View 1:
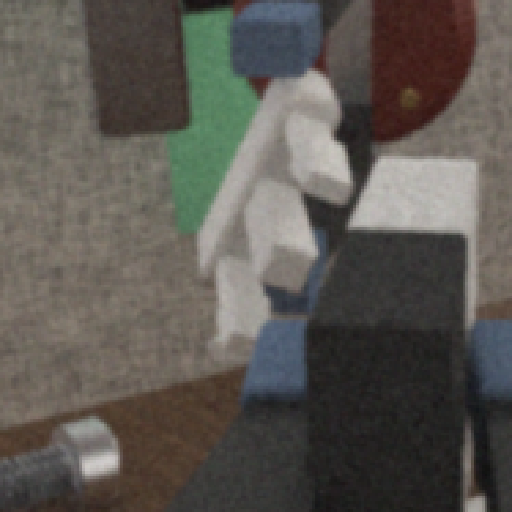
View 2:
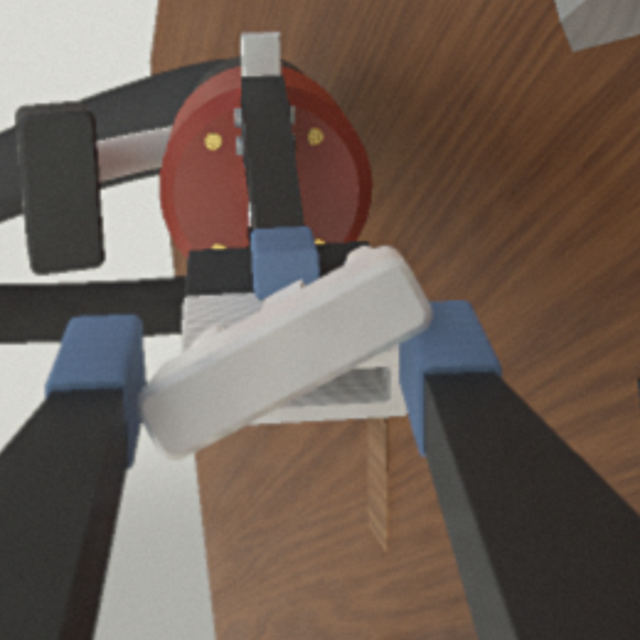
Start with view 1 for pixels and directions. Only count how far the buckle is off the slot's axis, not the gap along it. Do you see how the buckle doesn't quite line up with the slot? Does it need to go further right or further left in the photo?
It needs to go further right.
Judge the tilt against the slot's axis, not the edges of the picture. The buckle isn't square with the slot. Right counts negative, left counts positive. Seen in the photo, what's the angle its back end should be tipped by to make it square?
-19°
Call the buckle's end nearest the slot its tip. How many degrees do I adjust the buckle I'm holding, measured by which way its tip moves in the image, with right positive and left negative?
-19°
